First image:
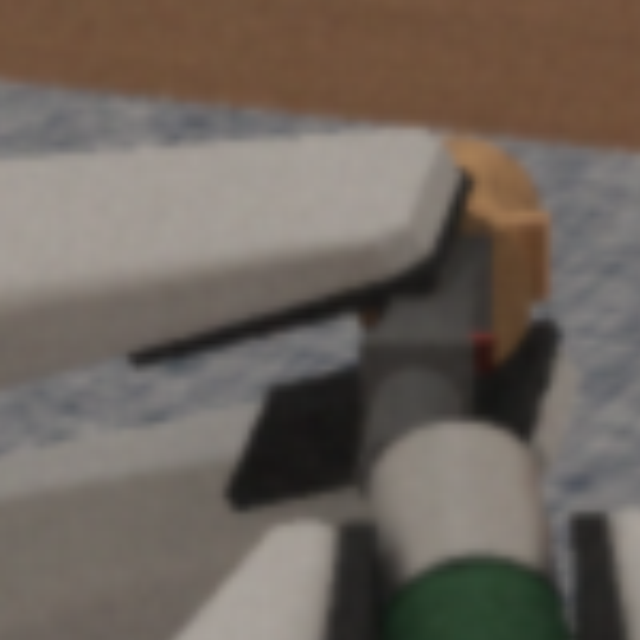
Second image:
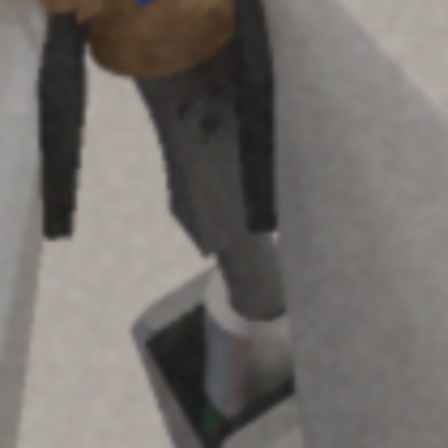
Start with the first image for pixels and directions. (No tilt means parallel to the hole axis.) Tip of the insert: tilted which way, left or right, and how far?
7° to the left
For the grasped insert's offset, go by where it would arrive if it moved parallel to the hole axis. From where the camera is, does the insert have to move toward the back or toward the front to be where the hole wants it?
front
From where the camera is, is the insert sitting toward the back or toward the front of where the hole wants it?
back
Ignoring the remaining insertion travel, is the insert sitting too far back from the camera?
Yes.
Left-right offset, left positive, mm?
2.9 mm
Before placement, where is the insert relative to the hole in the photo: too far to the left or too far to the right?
It's too far to the left.
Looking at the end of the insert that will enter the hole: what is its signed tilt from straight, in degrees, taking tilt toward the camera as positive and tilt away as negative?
14°
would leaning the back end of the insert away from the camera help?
no
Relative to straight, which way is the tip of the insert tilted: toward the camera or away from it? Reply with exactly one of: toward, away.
toward
